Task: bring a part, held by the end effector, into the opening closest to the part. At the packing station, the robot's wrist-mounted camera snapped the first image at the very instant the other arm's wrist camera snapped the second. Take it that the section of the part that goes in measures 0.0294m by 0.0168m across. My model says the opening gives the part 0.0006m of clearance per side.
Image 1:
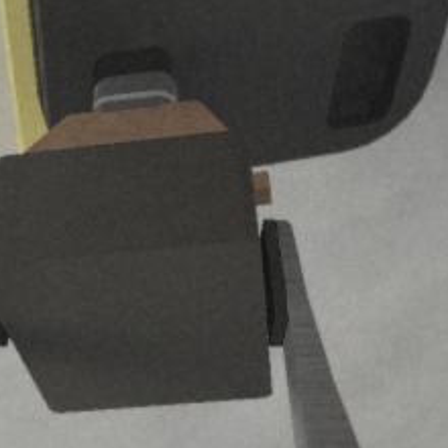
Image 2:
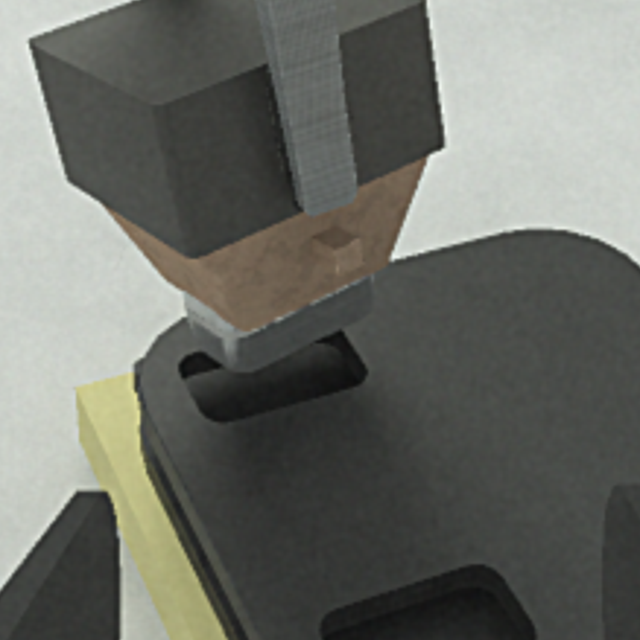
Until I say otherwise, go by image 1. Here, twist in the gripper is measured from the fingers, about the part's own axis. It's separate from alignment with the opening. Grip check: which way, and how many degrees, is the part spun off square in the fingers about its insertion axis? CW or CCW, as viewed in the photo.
CCW 9°
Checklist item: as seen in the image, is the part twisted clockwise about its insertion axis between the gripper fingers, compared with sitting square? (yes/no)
No
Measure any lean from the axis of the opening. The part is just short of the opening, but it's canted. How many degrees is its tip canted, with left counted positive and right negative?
-17°
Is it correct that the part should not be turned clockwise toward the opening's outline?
No
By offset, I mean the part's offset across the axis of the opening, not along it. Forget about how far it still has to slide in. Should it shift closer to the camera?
No
